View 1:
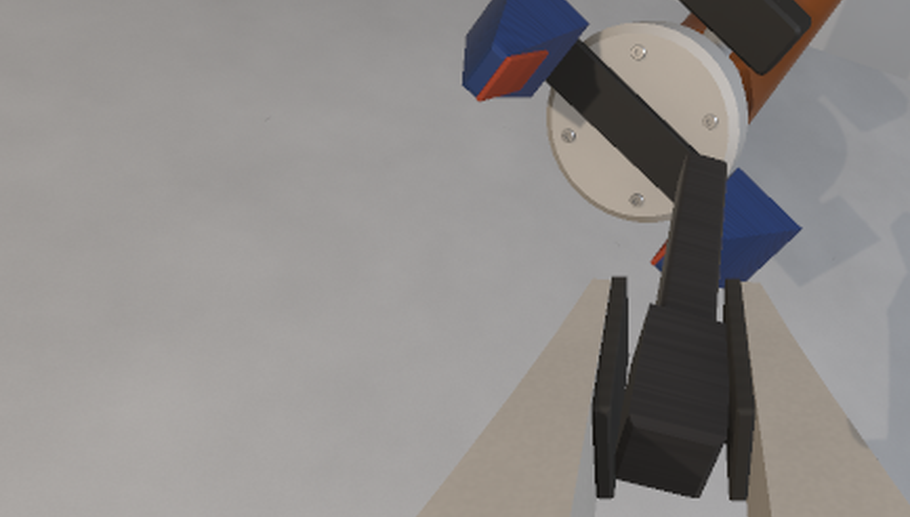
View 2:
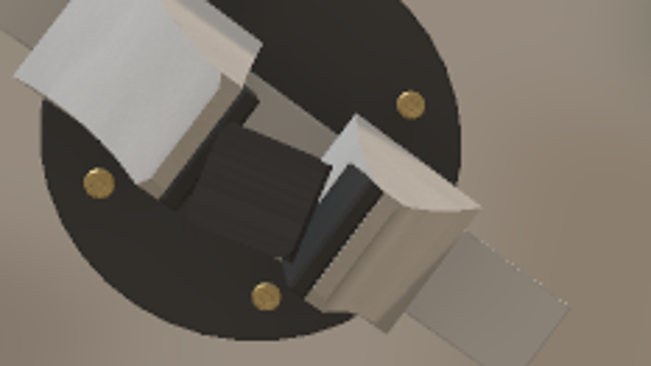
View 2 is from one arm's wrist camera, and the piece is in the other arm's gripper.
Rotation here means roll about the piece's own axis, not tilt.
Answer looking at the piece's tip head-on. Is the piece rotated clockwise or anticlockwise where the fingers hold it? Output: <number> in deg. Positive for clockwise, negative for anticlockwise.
-13.8

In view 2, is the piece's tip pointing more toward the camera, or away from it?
Toward
